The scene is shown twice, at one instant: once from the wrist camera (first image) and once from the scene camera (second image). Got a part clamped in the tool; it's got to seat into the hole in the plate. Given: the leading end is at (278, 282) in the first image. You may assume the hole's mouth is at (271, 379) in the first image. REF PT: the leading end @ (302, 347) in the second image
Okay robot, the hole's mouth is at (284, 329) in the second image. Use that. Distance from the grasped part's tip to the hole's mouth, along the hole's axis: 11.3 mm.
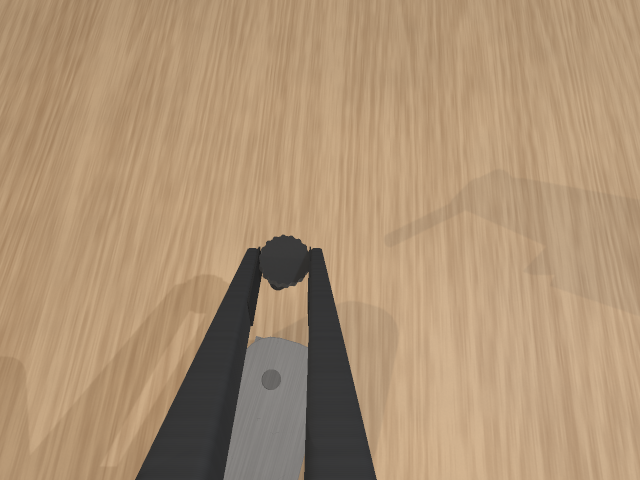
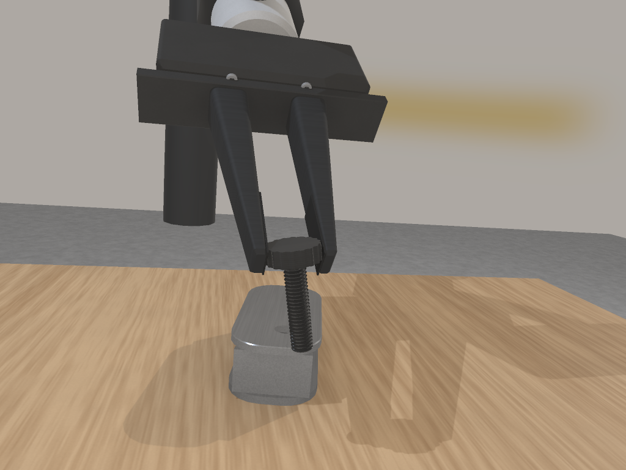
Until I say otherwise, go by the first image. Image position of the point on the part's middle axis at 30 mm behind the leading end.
(283, 264)
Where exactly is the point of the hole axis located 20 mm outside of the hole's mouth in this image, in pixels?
(265, 380)
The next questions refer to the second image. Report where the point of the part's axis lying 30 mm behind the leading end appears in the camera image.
(294, 266)
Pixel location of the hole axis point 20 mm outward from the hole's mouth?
(287, 286)
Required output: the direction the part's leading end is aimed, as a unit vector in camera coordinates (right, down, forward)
[0.08, 0.97, 0.24]
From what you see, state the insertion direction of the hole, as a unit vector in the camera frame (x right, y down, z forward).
[-0.08, 0.98, 0.20]
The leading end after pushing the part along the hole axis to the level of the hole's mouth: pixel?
(299, 376)
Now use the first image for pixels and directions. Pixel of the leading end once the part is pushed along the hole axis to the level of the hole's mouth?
(280, 287)
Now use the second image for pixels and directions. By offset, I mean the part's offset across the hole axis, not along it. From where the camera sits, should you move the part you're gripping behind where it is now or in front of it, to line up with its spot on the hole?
Behind
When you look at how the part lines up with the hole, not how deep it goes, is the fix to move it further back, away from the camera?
Yes
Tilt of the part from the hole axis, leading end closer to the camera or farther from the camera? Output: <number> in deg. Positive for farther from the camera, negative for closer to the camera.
+2.5
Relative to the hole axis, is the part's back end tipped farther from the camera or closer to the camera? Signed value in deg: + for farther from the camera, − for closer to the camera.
-2.5
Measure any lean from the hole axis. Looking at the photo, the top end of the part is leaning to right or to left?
left
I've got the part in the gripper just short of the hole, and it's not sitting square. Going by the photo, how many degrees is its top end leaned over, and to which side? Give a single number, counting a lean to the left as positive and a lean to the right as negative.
9.6°
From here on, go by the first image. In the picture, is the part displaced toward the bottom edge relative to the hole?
No
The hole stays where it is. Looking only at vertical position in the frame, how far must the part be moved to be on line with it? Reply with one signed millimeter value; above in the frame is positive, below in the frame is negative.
-42 mm
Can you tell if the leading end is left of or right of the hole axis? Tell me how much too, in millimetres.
right, 3 mm
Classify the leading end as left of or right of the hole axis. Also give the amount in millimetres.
right, 3 mm
